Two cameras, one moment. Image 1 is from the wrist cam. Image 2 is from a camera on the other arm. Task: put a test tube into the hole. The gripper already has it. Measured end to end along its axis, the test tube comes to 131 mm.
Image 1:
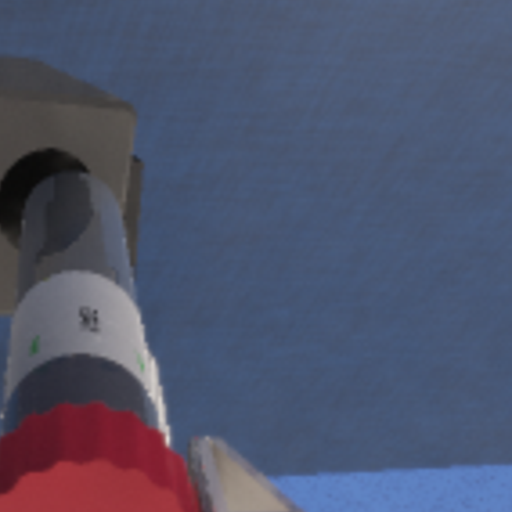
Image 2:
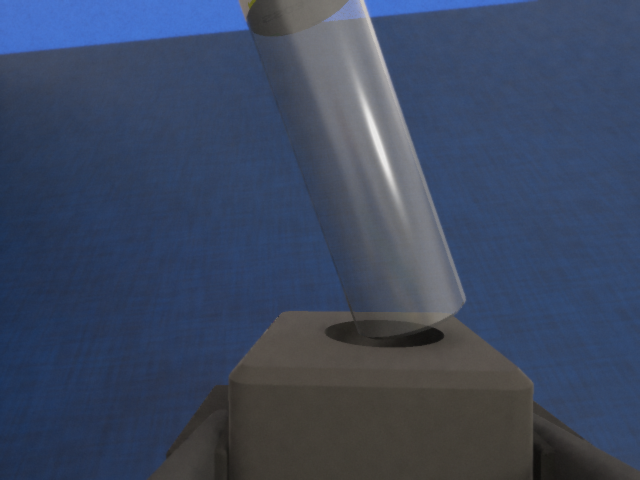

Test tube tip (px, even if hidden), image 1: [71, 219]
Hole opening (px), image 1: [46, 202]
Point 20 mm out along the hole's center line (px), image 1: [76, 227]
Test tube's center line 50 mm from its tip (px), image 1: [75, 303]
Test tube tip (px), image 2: [411, 317]
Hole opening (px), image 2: [383, 331]
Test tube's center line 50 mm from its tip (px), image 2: [327, 79]
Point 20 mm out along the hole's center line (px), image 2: [383, 235]
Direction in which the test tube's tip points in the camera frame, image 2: [0.34, 0.94, 0.05]
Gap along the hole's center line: 3.6 mm
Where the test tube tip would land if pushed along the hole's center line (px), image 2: [411, 335]
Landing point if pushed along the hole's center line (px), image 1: [66, 214]
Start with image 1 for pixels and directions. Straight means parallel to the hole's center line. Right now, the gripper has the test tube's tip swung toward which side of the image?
Right
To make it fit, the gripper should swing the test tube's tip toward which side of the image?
Left
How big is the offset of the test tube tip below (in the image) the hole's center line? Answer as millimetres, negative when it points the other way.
3.4
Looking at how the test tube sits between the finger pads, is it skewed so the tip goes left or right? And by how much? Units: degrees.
0°
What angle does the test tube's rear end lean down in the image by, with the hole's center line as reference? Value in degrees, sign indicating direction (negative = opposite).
0
